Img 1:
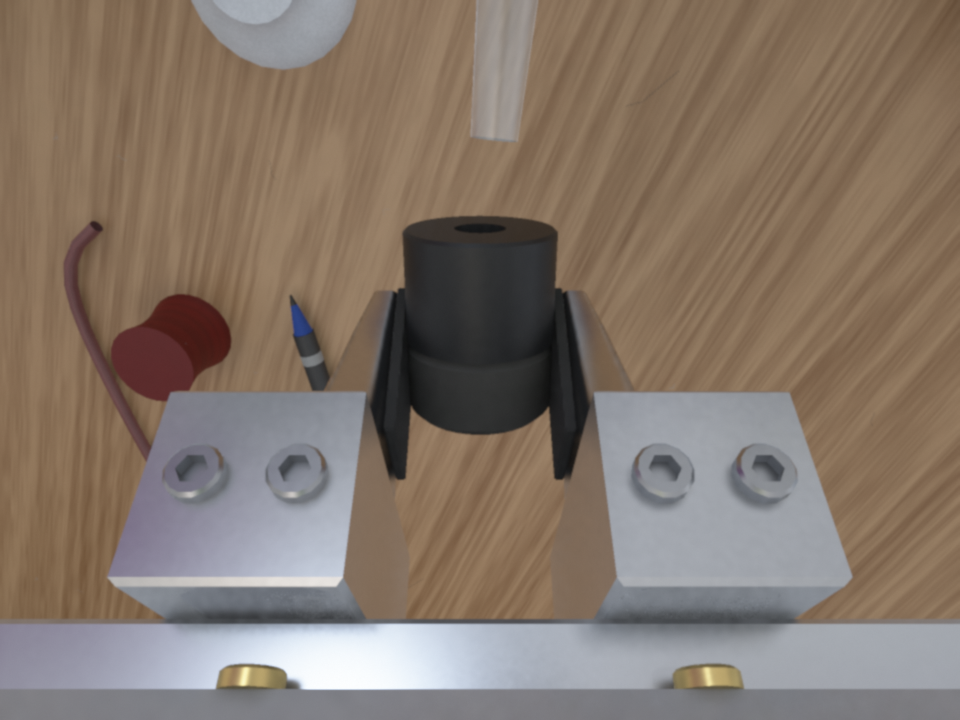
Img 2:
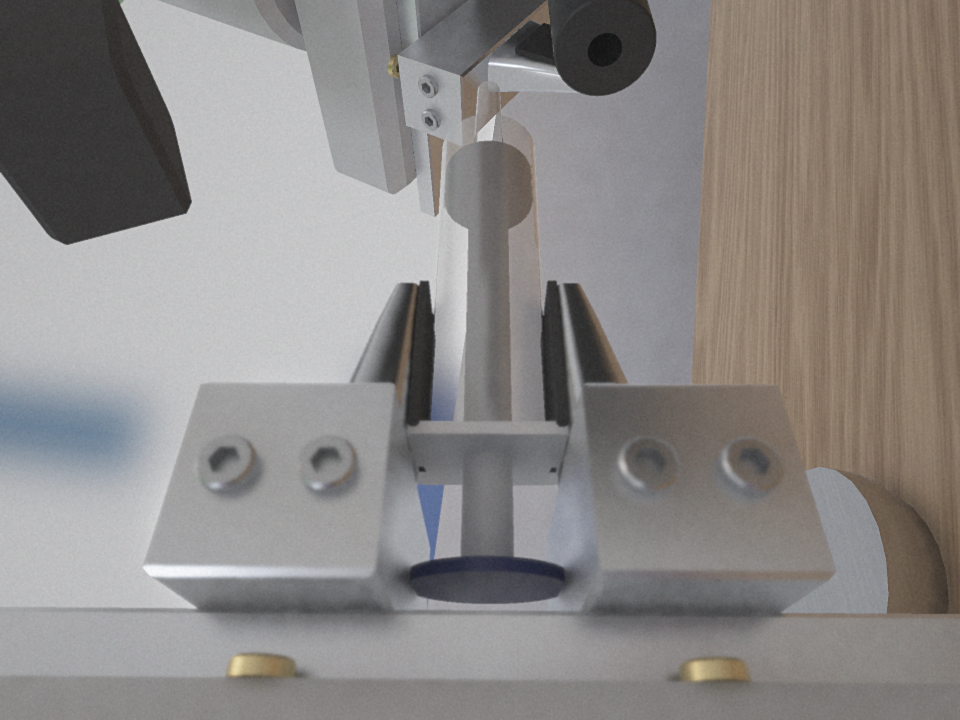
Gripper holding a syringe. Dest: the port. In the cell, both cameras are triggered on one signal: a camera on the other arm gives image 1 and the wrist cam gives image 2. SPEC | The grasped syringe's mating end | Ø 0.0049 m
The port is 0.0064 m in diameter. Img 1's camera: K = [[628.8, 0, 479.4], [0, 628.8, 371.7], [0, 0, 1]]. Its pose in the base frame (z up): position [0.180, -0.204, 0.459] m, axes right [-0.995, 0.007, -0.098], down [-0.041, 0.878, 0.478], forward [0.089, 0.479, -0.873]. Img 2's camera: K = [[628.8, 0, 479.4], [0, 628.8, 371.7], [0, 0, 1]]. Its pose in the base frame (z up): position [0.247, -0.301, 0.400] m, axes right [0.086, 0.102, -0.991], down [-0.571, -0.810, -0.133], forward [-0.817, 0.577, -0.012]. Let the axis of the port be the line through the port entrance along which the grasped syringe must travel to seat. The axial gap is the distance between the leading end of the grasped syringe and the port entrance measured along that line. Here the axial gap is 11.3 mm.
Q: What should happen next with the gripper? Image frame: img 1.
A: Swing the syringe's rear end 5.2° left, pivoting on its tip. Move the syringe 1.3 mm left and 21.6 mm away from the camera. Then guide it straight in.
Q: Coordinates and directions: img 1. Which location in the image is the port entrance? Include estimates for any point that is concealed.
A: (480, 228)
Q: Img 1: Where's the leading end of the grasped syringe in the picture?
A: (494, 139)
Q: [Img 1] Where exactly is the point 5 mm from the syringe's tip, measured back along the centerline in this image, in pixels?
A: (500, 72)
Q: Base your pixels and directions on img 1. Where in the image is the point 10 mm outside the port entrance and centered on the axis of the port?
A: (480, 140)
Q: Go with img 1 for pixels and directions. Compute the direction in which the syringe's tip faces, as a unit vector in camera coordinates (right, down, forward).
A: [-0.09, 0.91, 0.40]
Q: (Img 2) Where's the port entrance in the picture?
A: (604, 50)
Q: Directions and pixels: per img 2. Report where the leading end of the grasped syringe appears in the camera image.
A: (488, 90)
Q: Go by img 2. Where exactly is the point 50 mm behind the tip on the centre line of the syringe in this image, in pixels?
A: (488, 324)
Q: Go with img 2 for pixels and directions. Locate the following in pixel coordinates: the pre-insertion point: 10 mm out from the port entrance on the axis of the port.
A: (610, 79)
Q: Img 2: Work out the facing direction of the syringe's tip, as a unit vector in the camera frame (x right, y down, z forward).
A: [0.01, -0.87, 0.50]
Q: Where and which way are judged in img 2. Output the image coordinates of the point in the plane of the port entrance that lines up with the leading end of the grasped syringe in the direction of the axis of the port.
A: (488, 56)
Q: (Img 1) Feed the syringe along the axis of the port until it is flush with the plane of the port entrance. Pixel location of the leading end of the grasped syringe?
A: (492, 272)
